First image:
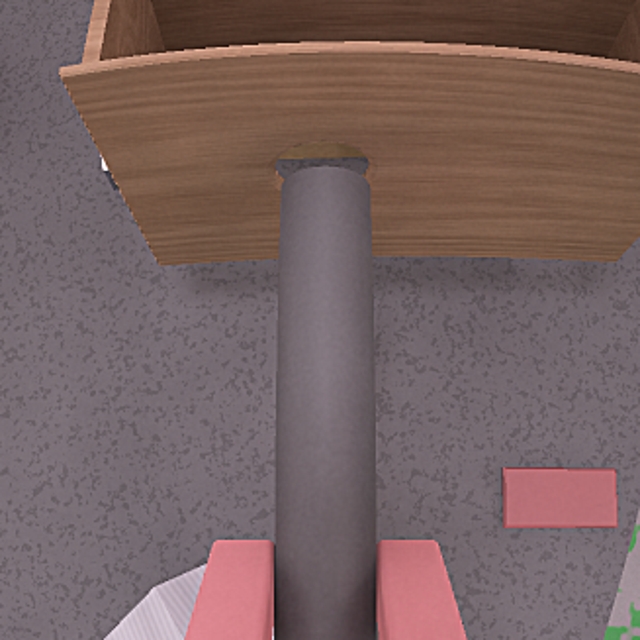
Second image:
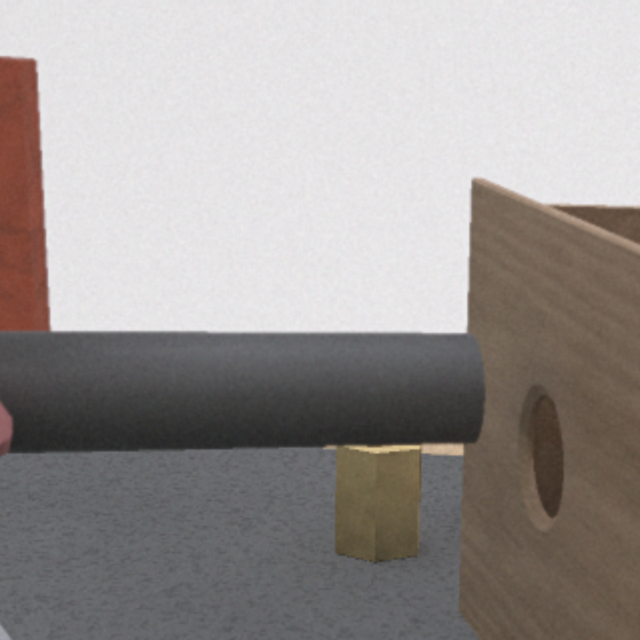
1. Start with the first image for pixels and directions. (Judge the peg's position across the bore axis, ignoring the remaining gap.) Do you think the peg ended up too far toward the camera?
Yes

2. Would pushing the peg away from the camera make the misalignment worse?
No

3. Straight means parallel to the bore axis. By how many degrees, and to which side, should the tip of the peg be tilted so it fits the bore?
2° to the left

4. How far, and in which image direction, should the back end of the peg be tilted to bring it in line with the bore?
2° to the right
